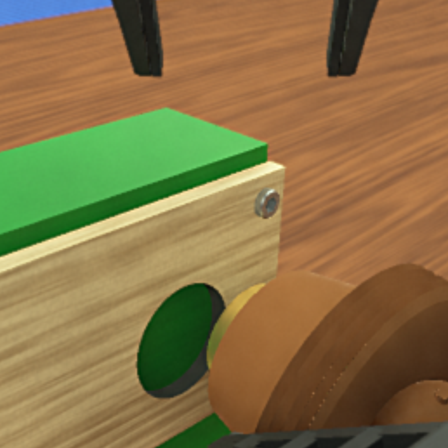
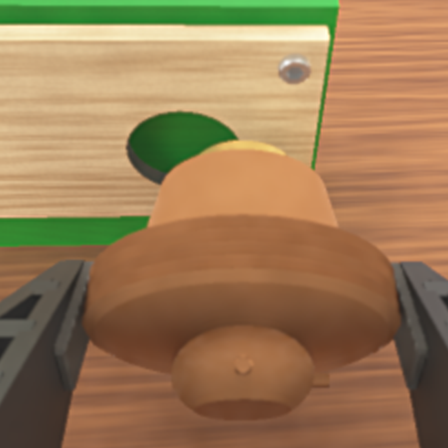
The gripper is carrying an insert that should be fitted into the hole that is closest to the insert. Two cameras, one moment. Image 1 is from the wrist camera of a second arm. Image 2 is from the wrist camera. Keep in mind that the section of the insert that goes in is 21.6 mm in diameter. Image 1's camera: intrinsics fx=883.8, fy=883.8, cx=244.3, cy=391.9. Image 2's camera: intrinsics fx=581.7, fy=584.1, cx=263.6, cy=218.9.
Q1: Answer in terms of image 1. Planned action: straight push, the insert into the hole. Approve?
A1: Not yet. Swing the insert's tail end 5° up in the image and 3° closer to the camera, pivoting on its tip. Shift the insert 7.2 mm down in the image and 9.5 mm closer to the camera. Then guide it straight in.
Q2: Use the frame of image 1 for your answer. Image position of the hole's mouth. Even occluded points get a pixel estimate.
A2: (183, 342)
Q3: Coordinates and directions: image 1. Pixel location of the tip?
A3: (244, 331)
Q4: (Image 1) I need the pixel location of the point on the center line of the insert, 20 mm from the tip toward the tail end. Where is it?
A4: (323, 383)
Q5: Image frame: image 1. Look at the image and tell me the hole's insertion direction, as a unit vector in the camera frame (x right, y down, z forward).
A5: [-0.74, -0.42, 0.53]
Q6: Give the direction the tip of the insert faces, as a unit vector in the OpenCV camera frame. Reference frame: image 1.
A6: [-0.72, -0.50, 0.48]
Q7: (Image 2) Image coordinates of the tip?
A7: (243, 172)
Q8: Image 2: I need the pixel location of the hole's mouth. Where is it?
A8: (184, 153)
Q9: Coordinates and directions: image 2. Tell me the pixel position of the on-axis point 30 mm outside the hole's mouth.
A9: (177, 282)
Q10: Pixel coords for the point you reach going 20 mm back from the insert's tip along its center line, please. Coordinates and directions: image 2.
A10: (243, 262)
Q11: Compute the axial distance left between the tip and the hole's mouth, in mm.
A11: 4.7
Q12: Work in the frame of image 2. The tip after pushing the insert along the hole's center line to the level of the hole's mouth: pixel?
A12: (243, 154)
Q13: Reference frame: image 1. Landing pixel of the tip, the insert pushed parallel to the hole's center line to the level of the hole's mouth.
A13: (226, 322)
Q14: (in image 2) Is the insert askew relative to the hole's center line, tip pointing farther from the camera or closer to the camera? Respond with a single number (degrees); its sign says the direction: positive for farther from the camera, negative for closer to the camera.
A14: -6
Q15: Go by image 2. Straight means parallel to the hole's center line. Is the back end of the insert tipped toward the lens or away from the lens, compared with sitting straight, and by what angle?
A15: Away from the lens, 6°
